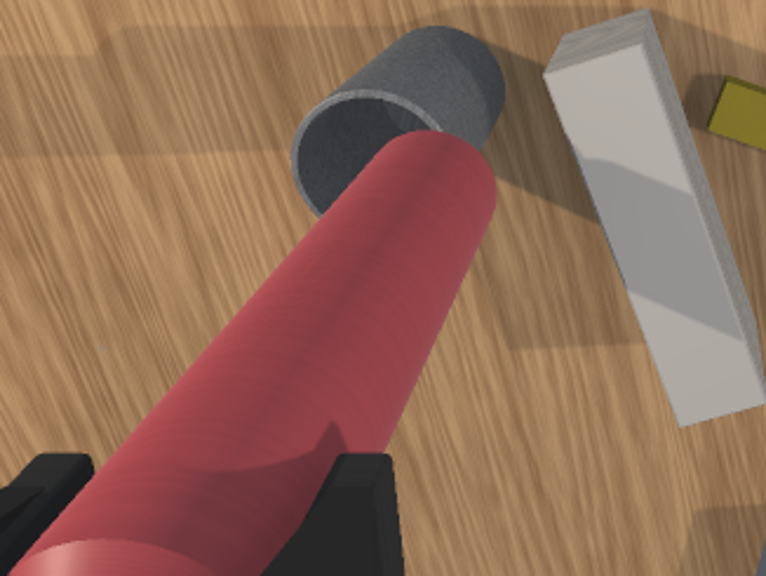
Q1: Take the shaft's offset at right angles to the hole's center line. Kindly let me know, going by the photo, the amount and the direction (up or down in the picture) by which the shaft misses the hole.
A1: Down, 3.4 mm
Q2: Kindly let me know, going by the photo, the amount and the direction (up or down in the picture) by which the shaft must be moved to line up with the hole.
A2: Up, 3.4 mm
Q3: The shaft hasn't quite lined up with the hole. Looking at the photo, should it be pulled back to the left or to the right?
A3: It should be pulled back to the left.
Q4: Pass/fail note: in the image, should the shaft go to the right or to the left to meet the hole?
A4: To the left
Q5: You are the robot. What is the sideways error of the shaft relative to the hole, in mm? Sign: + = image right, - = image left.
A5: +10.8 mm
